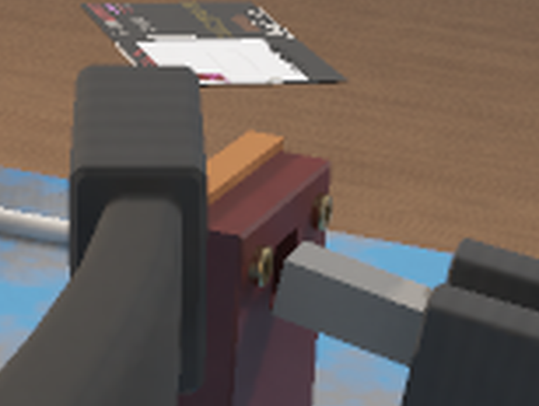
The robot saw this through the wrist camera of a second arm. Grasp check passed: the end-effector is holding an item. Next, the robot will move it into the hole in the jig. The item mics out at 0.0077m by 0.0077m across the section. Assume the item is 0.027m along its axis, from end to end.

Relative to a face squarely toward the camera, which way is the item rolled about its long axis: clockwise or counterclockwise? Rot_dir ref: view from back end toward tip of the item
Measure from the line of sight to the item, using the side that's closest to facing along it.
counterclockwise
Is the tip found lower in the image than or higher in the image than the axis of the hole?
lower
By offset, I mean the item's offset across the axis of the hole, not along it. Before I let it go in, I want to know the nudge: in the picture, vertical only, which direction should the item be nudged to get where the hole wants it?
Up
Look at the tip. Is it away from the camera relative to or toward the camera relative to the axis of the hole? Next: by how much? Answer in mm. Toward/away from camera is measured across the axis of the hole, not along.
3 mm toward
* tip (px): [288, 277]
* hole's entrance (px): [284, 269]
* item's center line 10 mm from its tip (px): [361, 305]
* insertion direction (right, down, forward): [-0.91, -0.15, 0.38]
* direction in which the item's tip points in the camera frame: [-0.90, -0.31, 0.31]
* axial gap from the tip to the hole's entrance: 2 mm
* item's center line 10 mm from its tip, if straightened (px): [363, 292]
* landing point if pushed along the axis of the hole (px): [274, 274]
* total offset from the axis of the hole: 4 mm
